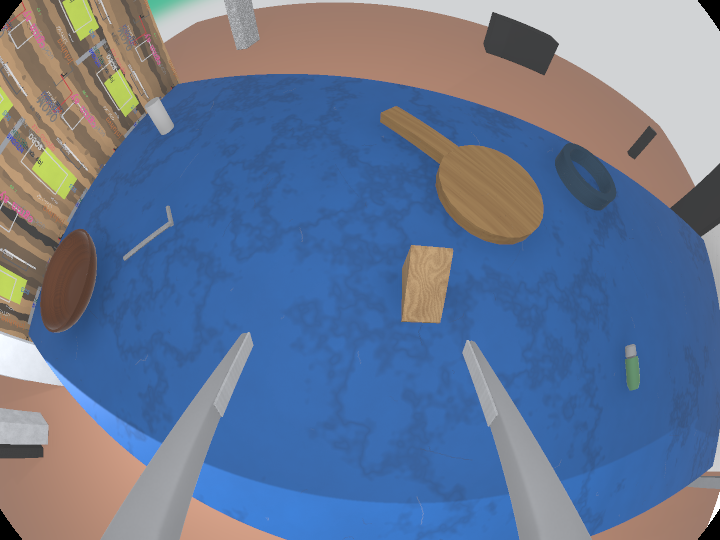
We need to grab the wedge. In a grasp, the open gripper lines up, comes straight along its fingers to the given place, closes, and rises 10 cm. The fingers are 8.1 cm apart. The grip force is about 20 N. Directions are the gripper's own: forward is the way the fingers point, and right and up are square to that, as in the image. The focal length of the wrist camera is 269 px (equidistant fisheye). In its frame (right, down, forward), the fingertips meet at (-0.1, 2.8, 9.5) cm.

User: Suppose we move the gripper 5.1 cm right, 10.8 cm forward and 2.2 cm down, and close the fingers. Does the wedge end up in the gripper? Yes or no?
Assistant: Yes

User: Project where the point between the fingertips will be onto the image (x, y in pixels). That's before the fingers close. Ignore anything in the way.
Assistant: (427, 268)

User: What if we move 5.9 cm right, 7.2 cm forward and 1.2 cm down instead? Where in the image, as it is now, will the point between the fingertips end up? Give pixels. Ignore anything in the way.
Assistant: (453, 281)

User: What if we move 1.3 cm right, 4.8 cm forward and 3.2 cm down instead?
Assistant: (381, 329)

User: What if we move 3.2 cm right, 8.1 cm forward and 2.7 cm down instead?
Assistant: (408, 292)

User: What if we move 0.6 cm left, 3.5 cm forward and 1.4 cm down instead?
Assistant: (347, 317)
